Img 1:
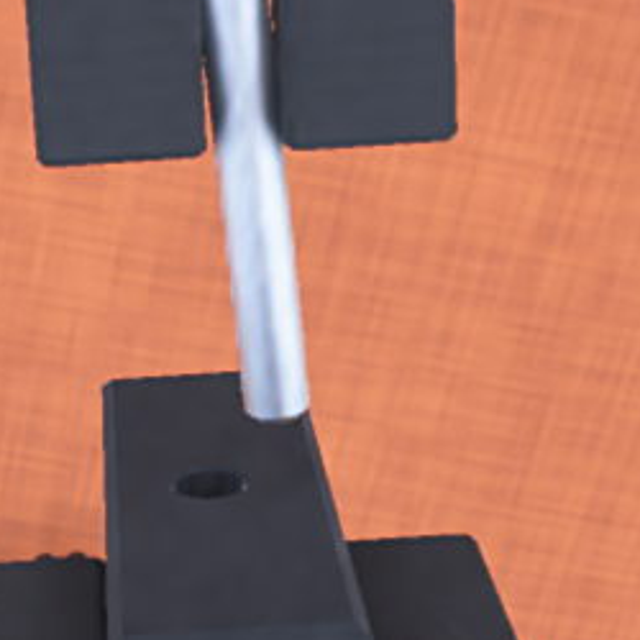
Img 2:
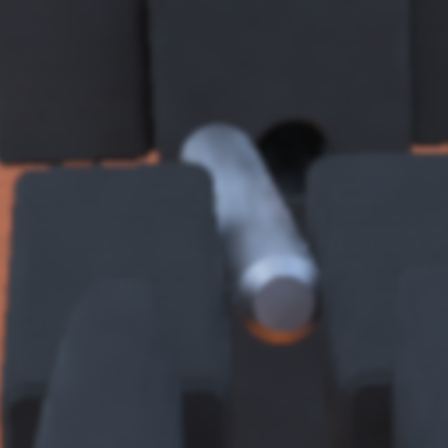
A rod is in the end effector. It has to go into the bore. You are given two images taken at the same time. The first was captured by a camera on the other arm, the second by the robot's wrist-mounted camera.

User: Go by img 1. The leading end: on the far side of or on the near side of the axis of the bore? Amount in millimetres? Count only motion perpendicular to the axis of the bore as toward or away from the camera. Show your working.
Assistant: Img 1: leading end at [278, 414], bore at [209, 481]
Img 2: leading end at [216, 158], bore at [293, 159]
Let g be the gap along the axis, d the offset away from img 1's camera, and s the offset to the right in img 1
s ≈ 4.9 mm
In img 1 it looks 4.3 mm out along the axis: 0.91 g + 0.42 d - 0.01 s = 4.3
In img 2 it looks -1.1 mm out along the axis: 0.27 g + 0.93 d - 0.24 s = -1.1
Solving: g = 5.5 mm, d = -1.5 mm
So: 1.5 mm to the near side
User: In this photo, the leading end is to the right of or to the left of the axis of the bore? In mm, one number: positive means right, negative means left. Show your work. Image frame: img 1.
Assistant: Leading end at [278, 414], bore at [209, 481]
Gap along the axis ≈ 5.4 mm
Pushed straight in, it lands at [280, 488]
Its miss has a component of 70.8 px right
Scale that way ≈ 14.58 px/mm
Offset = 70.8 / 14.58 = 4.9 mm
So: 4.9
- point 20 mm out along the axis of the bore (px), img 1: [196, 201]
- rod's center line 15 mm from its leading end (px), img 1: [254, 201]
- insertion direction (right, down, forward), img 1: [0.07, 0.90, 0.42]
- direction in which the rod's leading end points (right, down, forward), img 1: [0.14, 0.88, 0.44]
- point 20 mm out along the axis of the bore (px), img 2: [315, 255]
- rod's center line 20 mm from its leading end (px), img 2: [258, 247]
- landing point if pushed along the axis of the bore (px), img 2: [214, 135]
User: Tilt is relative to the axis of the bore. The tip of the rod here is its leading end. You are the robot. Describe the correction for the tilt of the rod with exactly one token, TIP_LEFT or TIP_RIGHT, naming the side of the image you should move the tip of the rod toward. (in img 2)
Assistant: TIP_RIGHT
